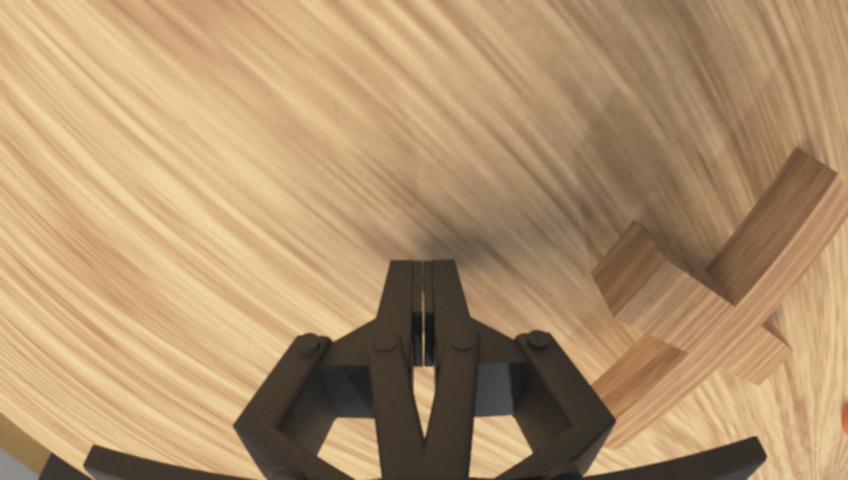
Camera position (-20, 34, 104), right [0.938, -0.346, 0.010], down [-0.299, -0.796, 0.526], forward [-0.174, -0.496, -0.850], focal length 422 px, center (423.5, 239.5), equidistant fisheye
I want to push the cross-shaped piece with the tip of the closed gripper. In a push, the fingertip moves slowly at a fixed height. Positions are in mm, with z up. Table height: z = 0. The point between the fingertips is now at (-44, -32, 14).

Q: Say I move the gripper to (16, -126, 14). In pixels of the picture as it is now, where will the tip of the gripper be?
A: (639, 408)

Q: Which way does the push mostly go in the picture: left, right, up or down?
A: right

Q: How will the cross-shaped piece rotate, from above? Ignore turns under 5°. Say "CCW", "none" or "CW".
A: CCW
